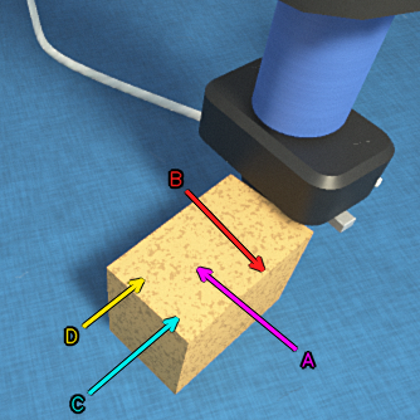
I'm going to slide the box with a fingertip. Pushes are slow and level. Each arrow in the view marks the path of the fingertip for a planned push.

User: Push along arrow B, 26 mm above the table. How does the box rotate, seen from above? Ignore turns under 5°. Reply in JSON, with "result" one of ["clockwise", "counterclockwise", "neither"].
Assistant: {"result": "clockwise"}
